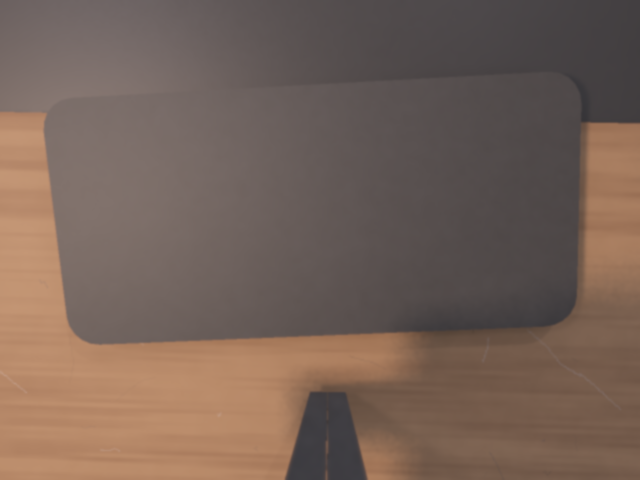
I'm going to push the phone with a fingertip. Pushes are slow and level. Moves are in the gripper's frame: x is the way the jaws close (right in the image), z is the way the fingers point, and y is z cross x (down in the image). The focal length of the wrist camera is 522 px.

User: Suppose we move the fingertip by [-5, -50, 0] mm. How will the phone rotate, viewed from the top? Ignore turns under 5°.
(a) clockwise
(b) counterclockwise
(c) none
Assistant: c

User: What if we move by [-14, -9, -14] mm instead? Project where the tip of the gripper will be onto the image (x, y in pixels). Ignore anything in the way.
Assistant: [276, 401]

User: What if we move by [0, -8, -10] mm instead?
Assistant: [327, 397]
